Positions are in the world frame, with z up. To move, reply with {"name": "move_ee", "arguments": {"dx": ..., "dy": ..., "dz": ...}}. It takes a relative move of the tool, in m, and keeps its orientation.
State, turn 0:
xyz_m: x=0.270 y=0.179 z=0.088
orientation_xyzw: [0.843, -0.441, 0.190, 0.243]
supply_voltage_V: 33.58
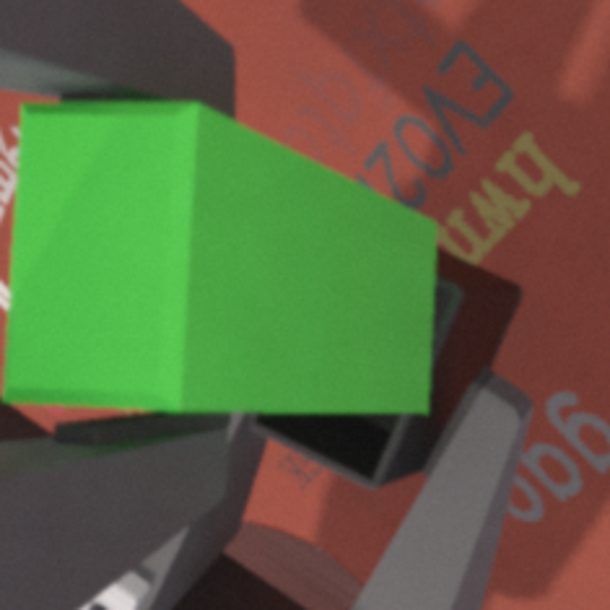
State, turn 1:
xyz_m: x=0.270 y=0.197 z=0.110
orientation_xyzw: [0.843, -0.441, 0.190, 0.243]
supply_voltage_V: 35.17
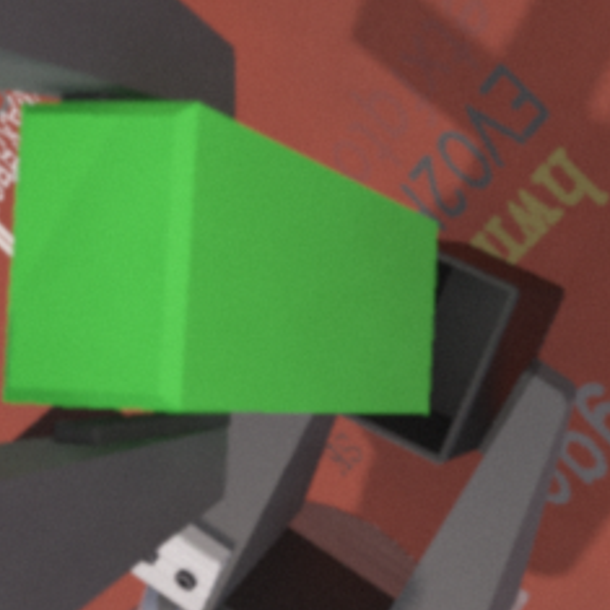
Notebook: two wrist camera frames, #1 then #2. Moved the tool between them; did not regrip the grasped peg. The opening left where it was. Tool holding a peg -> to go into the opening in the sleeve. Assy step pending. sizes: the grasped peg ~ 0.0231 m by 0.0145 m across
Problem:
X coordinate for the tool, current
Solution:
0.270
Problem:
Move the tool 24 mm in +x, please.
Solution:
{"name": "move_ee", "arguments": {"dx": 0.024, "dy": 0.000, "dz": 0.000}}
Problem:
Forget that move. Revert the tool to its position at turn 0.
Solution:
{"name": "move_ee", "arguments": {"dx": 0.000, "dy": -0.018, "dz": -0.022}}
